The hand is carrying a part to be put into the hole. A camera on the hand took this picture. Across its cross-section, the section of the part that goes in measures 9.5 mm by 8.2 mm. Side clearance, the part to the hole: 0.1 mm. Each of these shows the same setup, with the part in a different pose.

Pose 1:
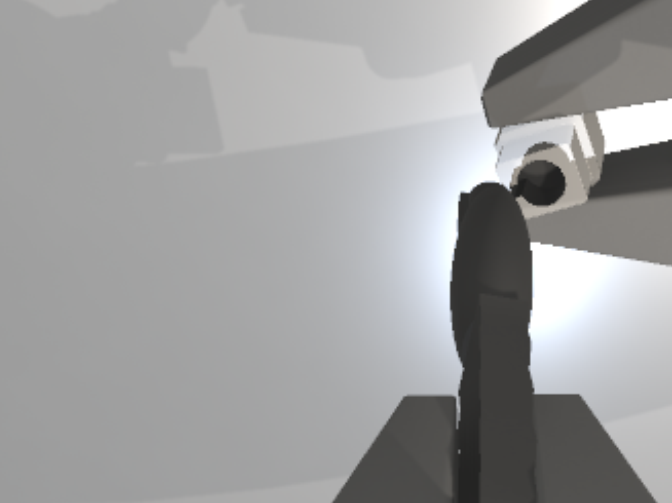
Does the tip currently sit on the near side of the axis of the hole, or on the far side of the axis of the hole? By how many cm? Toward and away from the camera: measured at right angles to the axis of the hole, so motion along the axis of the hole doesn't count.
far side, 0.48 cm
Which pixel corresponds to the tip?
[490, 202]

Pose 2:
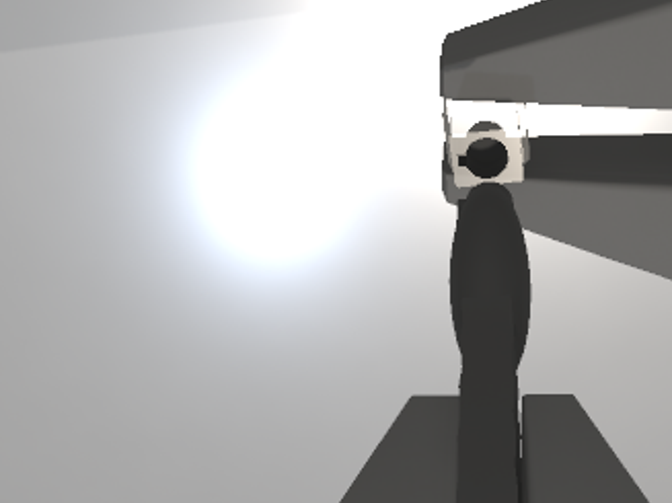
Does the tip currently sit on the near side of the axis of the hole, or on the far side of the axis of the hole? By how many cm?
near side, 0.48 cm
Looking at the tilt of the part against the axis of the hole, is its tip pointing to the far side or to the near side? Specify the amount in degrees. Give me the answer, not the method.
0°
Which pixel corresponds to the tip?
[489, 202]

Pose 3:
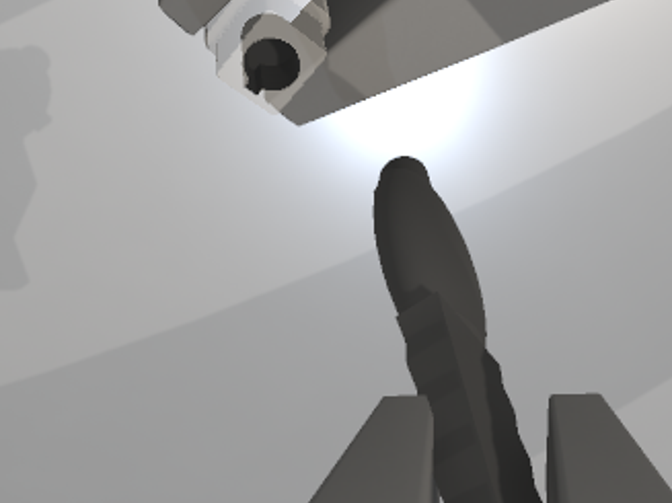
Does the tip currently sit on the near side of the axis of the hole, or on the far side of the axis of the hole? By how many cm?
far side, 2.08 cm
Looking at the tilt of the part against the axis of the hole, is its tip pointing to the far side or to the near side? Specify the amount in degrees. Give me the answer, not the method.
far side, 3°
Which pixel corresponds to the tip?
[403, 177]

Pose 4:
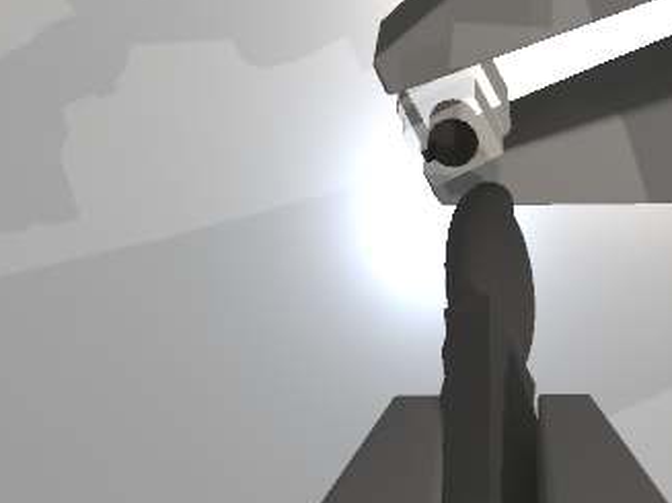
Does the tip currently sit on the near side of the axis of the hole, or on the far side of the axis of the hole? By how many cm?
far side, 1.04 cm
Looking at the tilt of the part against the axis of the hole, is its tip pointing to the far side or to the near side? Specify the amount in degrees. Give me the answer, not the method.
0°
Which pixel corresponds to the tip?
[489, 202]

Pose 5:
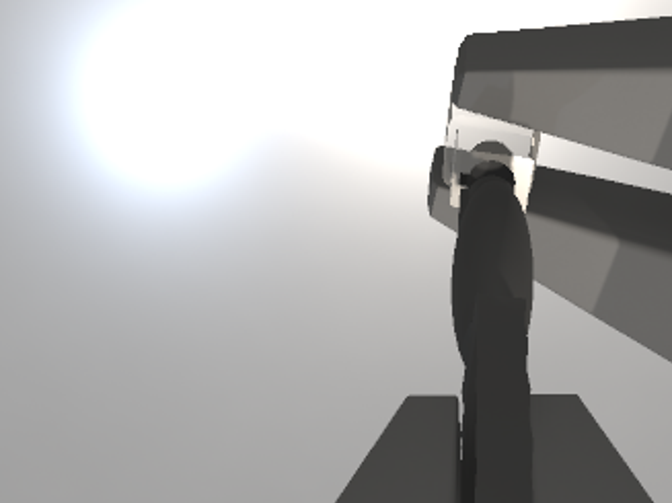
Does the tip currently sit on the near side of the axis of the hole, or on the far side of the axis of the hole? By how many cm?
0.00 cm
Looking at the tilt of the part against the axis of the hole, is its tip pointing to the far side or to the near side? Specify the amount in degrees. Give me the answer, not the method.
0°
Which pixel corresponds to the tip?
[491, 196]

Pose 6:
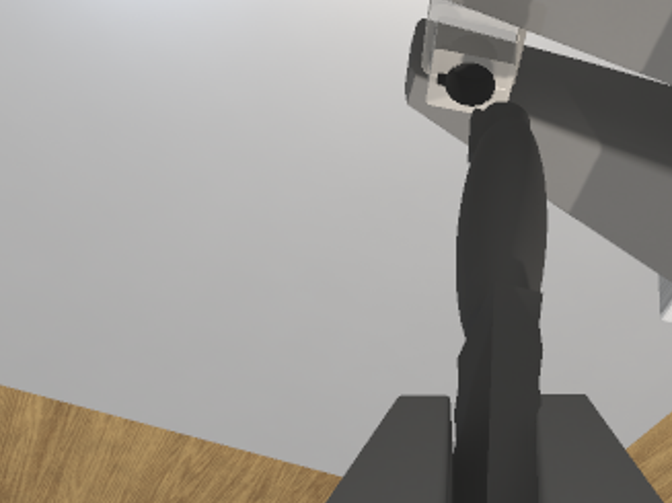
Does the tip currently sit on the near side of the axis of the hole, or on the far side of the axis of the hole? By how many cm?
near side, 0.16 cm
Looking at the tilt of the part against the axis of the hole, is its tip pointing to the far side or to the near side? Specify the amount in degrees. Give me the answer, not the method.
near side, 1°
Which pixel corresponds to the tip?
[504, 121]

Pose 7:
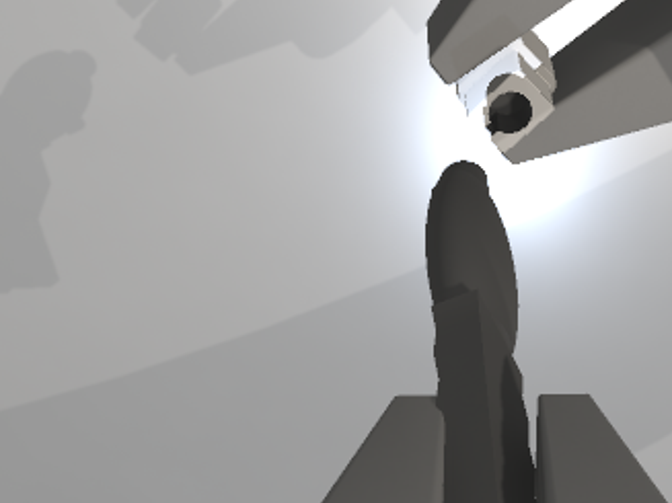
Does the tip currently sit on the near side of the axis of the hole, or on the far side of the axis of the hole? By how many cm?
near side, 0.47 cm
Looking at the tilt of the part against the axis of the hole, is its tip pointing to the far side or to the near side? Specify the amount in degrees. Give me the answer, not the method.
0°
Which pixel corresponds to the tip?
[463, 181]

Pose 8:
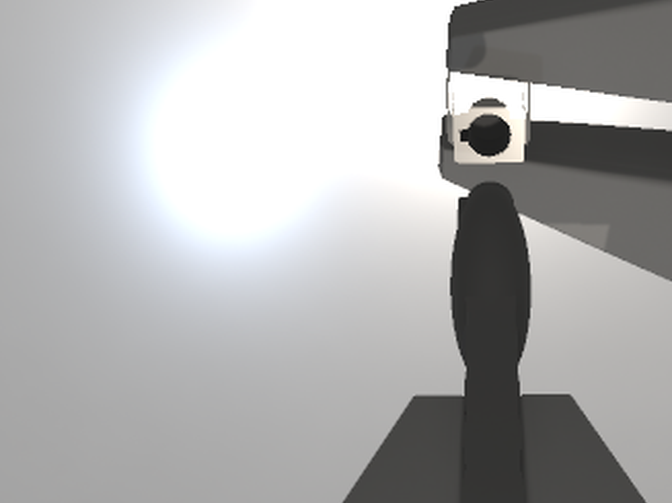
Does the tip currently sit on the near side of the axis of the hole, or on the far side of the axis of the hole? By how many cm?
0.00 cm
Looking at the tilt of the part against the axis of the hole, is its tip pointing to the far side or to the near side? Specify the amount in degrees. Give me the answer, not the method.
0°
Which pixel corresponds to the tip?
[489, 202]
